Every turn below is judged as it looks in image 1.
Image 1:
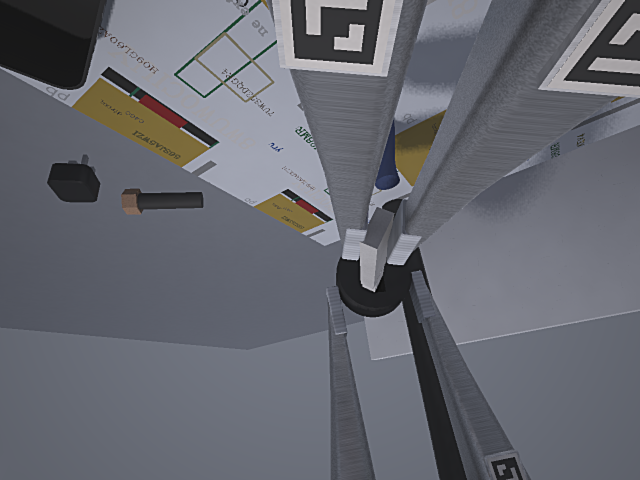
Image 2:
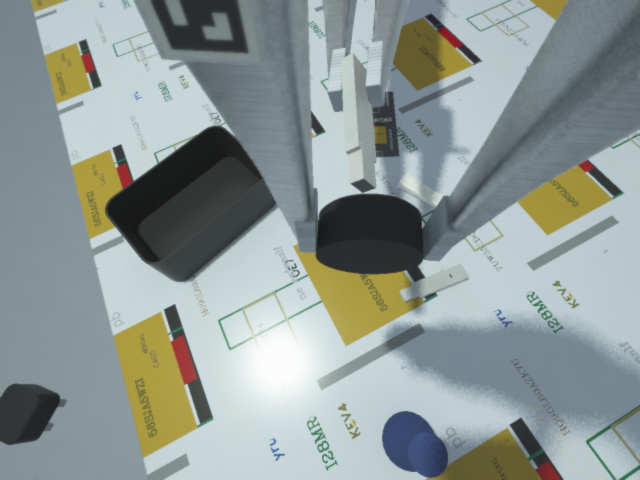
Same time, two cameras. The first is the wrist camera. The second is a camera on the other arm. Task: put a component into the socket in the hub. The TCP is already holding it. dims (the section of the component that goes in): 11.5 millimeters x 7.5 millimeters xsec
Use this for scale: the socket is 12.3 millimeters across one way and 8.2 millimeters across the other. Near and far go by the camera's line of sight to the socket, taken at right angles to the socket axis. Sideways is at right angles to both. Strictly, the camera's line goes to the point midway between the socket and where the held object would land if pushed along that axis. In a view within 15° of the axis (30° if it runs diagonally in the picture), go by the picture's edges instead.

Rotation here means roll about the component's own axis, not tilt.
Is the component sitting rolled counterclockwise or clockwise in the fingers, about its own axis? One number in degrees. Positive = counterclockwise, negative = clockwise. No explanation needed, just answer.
-20

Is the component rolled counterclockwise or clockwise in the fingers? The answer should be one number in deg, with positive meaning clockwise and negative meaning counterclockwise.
20
